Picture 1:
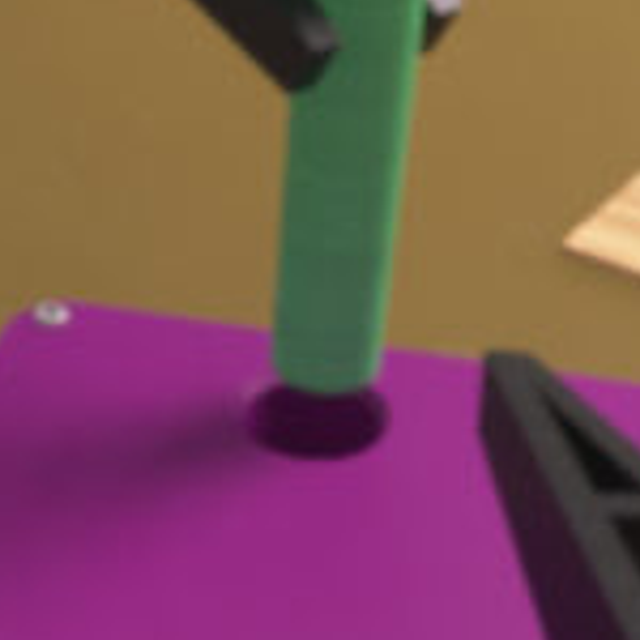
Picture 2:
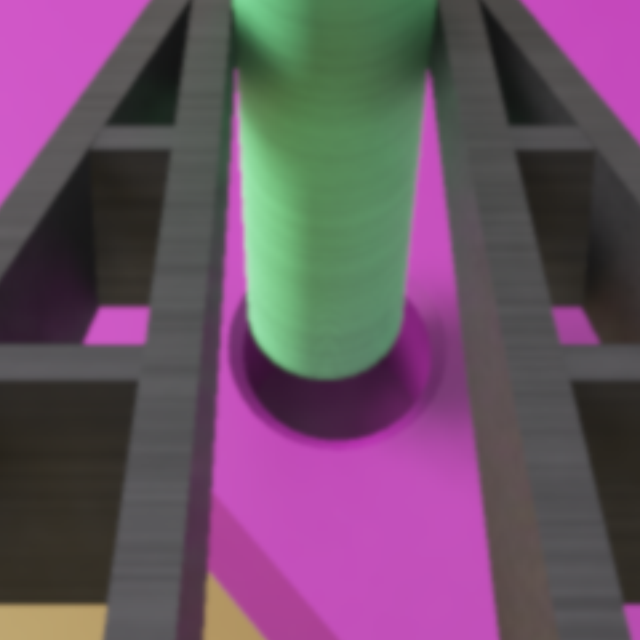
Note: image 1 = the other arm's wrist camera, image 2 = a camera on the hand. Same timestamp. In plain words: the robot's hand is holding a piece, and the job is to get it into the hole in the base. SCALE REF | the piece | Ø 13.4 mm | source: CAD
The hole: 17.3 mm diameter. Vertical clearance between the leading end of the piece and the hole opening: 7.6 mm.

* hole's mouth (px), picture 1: (311,412)
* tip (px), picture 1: (324,360)
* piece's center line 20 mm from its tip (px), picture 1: (338,217)
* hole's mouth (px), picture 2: (337,345)
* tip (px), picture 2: (325,307)
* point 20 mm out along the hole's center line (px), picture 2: (341,242)
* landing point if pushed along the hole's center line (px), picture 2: (324,343)
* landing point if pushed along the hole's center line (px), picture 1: (319,409)

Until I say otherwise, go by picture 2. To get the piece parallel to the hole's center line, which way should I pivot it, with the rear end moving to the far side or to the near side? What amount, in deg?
0.0°

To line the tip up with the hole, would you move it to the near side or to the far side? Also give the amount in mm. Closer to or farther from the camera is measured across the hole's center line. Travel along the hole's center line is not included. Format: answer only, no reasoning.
near side, 0.1 mm
